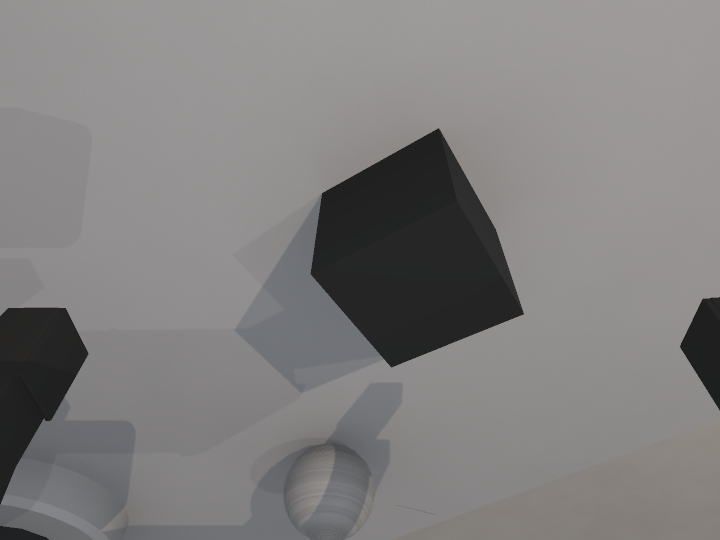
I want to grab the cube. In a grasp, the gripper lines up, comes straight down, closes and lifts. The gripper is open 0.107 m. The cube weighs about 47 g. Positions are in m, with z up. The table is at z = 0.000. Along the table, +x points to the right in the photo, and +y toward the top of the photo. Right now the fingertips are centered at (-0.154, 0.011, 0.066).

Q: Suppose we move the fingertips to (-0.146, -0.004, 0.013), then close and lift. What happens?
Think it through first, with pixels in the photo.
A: Open fingertips: (208, 232) and (602, 224)
Their height above the table: 0.013 m
Way in: clear.
The fingers overlap it by 0.025 m from their tips.
Width at the pads: 0.044 m
Once gripped, the pads press on it about 10° from head-on.
Weight: about 47 g
Center of mass: (414, 248), 0.003 m horizontally from the middle of where it's gripped
The pads can hold that.
Answer: It's held firmly, and lifts cleanly.
